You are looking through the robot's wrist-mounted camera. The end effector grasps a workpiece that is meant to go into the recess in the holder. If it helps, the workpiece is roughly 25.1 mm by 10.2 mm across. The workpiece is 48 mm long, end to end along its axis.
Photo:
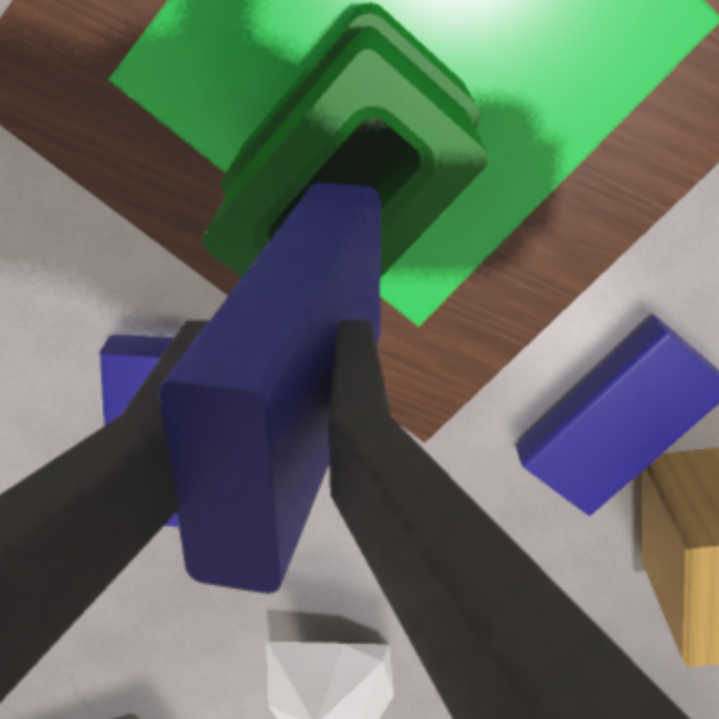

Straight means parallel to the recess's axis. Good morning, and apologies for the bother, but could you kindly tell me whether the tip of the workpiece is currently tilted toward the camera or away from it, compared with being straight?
Toward
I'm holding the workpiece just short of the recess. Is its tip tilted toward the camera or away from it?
Toward the camera.
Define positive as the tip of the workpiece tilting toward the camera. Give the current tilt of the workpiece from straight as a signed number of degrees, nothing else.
6.5
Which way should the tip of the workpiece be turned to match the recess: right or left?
Left
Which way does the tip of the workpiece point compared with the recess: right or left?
Right
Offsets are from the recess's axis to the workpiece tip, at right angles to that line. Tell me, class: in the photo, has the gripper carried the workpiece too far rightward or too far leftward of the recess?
It has carried it too far rightward.
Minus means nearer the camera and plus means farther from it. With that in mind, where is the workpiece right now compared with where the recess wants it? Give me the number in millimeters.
+6.0 mm
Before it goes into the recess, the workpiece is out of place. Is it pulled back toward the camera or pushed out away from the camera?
Pushed out
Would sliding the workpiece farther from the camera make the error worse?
Yes
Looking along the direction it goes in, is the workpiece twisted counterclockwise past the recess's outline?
Yes.
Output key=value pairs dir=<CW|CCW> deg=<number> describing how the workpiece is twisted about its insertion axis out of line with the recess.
dir=CCW deg=40.9
